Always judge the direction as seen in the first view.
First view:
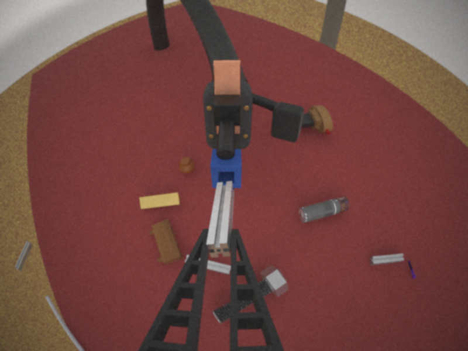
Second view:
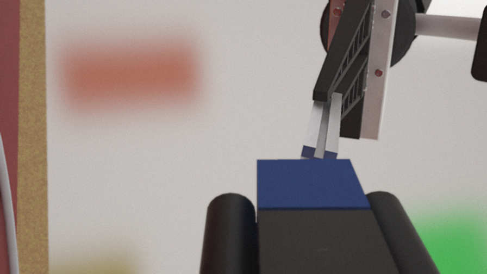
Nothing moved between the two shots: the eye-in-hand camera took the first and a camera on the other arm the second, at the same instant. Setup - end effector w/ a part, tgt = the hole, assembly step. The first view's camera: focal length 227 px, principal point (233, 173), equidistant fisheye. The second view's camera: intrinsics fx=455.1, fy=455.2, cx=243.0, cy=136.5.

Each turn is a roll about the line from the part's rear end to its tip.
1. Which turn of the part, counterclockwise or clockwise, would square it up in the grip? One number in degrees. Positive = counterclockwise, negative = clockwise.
-9
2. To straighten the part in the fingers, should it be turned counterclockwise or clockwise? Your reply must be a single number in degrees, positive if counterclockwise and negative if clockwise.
-9
